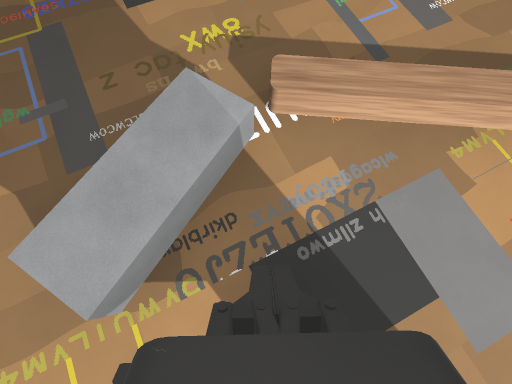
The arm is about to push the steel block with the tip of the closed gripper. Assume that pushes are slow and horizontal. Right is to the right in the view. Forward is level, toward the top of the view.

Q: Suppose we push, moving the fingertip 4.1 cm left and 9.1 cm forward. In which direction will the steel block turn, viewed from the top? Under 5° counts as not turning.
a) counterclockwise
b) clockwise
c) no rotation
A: a

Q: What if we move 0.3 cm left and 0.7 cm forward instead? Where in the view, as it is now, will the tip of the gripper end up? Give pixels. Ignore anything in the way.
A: [264, 261]

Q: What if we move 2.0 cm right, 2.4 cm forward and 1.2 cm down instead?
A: [302, 232]

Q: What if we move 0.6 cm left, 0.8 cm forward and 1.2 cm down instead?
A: [257, 261]
